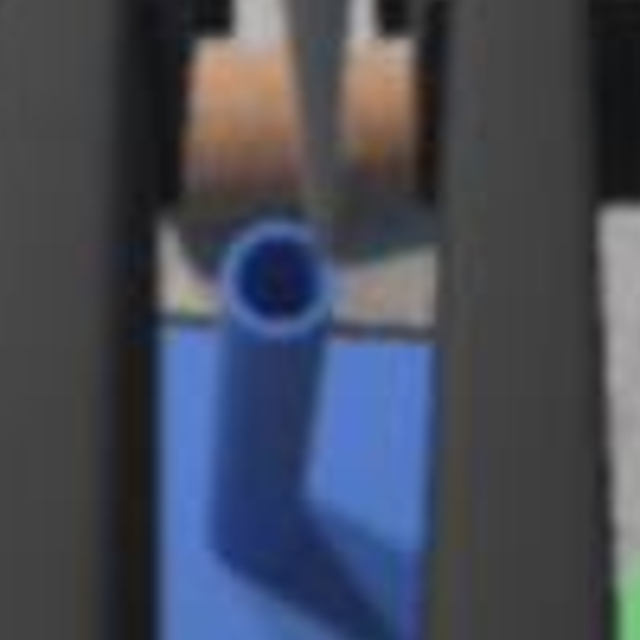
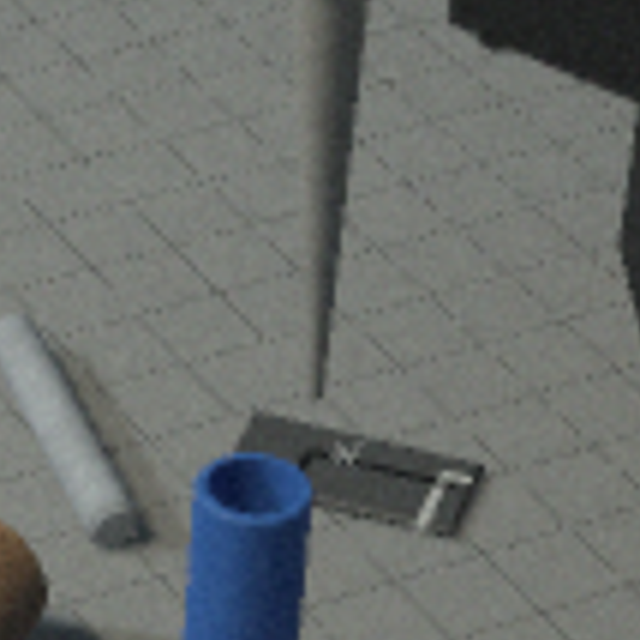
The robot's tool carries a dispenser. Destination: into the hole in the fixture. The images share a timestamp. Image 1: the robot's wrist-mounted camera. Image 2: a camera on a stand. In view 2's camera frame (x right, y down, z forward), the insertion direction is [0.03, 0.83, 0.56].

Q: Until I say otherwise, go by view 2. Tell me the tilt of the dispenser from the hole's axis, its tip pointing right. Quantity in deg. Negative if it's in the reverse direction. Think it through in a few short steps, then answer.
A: Tip at [315, 396]
30 mm back along its center line: [324, 163]
If it were straight, that would be at [338, 152]
The difference has a component of 12.8 px left
At about 10.09 px/mm, that's 12.8 / 10.09 = 1.3 mm
Its upper end leans asin(1.3 / 30) = 2° that way, so its tip points right
Answer: 2
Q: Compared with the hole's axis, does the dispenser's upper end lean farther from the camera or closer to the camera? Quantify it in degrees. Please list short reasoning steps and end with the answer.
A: Tip at [315, 396]
30 mm back along its center line: [324, 163]
If it were straight, that would be at [338, 152]
The difference has a component of 11.2 px closer to the camera
At about 5.21 px/mm, that's 11.2 / 5.21 = 2.1 mm
Its upper end leans asin(2.1 / 30) = 4° that way, so its tip points farther from the camera
Answer: 4° closer
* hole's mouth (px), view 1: [279, 277]
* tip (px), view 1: [321, 260]
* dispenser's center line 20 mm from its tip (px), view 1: [319, 151]
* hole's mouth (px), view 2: [253, 486]
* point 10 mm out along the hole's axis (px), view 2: [260, 409]
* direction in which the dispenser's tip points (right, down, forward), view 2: [0.08, 0.79, 0.61]
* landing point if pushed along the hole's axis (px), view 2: [307, 486]
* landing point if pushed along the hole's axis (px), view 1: [313, 318]
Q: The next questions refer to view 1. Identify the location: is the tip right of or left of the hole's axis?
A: right
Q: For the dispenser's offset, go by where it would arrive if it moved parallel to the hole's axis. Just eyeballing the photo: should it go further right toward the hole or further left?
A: It should go further left.
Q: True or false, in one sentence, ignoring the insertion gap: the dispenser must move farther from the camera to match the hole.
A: True, it must move farther from the camera.
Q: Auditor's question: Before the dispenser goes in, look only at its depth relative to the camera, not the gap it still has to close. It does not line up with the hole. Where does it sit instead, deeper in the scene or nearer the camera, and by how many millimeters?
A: Nearer the camera, 3.9 mm
